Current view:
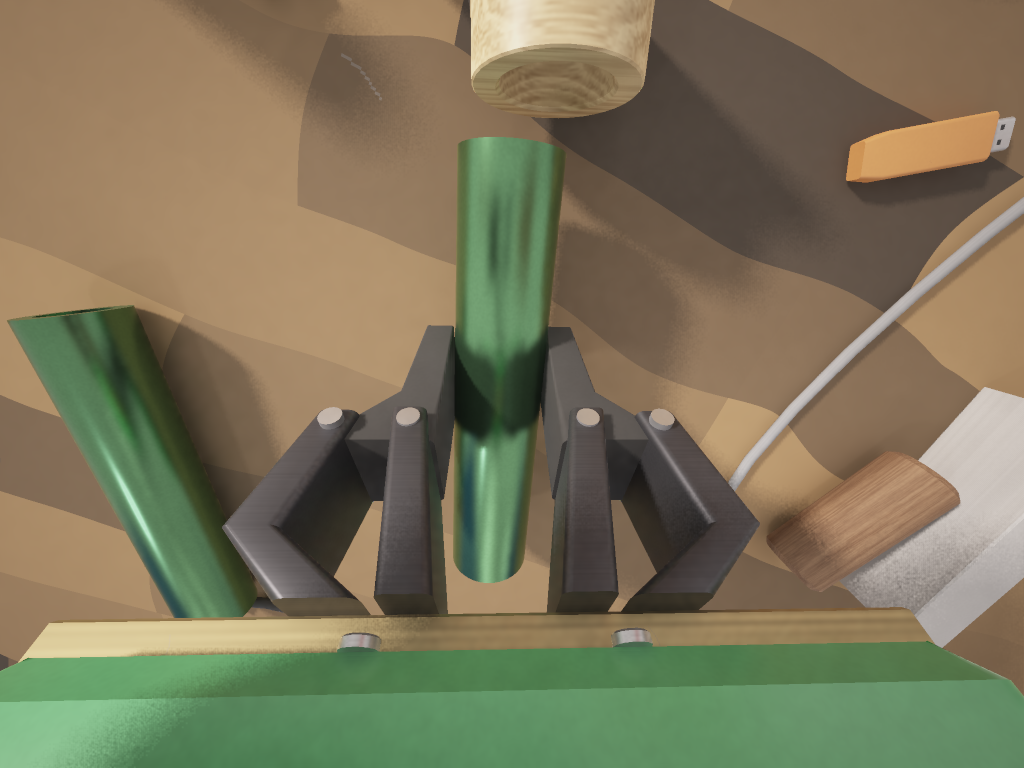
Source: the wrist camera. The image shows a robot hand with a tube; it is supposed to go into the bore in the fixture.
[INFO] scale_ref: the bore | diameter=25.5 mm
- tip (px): (512, 152)
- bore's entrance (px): (555, 90)
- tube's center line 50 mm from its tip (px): (500, 358)
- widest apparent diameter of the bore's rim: 115 px
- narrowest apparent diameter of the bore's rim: 48 px
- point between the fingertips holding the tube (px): (499, 358)
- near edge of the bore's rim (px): (560, 63)
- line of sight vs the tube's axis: 79°
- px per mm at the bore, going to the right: 4.5
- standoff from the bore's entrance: 12.5 mm
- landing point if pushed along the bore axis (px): (513, 85)
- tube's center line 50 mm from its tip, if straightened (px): (506, 359)
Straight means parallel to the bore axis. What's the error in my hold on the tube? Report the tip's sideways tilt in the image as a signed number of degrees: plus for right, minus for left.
2°
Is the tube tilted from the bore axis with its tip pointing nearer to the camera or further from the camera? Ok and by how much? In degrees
nearer, 1°
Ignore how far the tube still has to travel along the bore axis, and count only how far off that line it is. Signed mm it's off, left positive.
9.3 mm
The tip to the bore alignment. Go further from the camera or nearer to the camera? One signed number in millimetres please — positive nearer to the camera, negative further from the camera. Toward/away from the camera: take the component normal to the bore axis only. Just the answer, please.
-2.0
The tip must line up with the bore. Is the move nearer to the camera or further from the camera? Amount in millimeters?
further, 2.0 mm
